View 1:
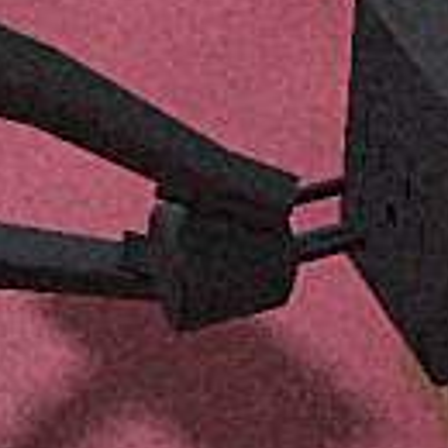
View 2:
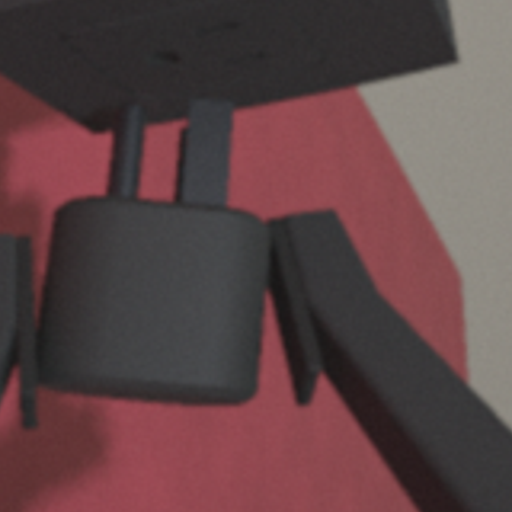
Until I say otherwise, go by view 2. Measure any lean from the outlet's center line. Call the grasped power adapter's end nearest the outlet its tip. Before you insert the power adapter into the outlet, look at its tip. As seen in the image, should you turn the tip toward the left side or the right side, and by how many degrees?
The left side, 6 degrees
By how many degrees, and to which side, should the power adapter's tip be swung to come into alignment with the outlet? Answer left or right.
6 degrees, left
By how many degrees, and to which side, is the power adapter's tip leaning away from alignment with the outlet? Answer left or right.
6 degrees, right
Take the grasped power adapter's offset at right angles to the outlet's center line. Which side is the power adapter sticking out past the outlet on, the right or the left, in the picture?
left
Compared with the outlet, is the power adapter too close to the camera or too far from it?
Too far
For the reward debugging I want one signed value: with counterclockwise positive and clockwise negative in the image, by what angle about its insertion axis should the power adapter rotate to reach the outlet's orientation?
29°
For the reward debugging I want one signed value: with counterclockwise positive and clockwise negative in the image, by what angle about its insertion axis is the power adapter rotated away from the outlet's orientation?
-29°
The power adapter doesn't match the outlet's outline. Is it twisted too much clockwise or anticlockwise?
clockwise
